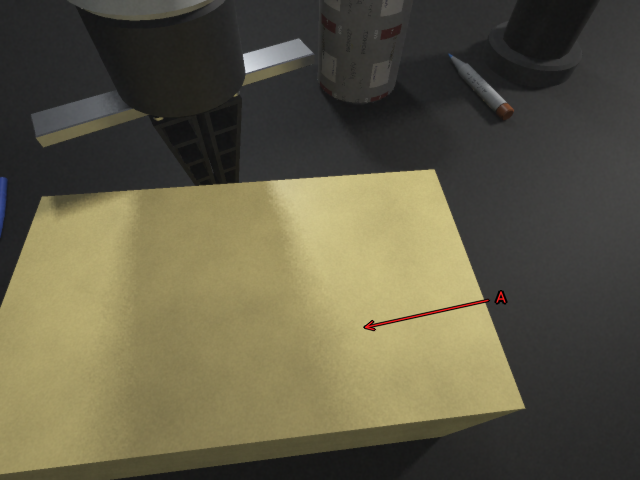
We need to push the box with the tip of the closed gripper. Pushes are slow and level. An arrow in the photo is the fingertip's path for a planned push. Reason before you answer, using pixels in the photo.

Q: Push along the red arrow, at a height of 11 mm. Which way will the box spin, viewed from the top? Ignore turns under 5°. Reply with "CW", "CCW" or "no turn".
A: Center of mass: (260, 327)
Path: (488, 300) to (365, 327)
The line of the push goes through the center of mass.
That leaves almost no lever to turn it.
Answer: no turn
